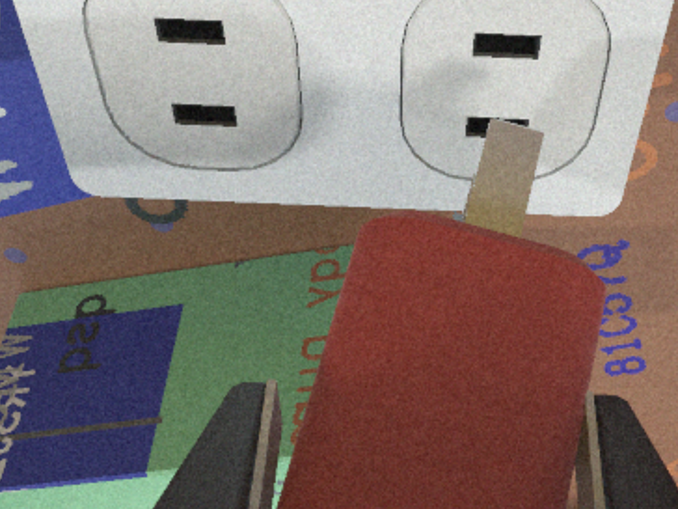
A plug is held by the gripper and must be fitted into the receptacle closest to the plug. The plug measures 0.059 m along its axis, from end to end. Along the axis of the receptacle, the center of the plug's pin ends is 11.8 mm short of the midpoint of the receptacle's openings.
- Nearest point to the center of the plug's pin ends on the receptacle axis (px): (504, 150)
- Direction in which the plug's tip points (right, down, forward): [0.23, -0.91, 0.36]
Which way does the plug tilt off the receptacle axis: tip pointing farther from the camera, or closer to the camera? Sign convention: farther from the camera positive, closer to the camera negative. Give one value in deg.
-16
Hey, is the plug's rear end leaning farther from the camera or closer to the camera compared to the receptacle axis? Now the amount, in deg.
Farther, 16°
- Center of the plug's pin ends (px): (506, 154)
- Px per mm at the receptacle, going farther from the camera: 6.4
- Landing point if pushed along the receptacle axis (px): (503, 92)
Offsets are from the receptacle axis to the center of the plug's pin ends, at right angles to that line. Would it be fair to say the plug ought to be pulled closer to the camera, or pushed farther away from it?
pulled
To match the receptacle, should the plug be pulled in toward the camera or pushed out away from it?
Pulled in
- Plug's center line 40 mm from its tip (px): (429, 472)
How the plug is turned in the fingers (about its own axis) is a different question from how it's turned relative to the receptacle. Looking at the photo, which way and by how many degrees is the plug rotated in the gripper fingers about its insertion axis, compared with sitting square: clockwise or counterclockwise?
clockwise, 5°
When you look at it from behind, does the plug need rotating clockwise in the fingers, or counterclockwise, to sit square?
counterclockwise
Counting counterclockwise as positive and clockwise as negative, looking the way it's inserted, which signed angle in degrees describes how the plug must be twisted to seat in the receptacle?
7°
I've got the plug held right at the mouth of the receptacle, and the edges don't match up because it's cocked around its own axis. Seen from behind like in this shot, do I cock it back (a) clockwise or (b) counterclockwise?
b
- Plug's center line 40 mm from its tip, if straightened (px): (520, 437)
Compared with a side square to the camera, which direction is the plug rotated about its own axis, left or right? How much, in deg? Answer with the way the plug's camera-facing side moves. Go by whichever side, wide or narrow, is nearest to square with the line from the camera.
Right, 3°
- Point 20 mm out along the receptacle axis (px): (506, 198)
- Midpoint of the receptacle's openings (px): (501, 88)
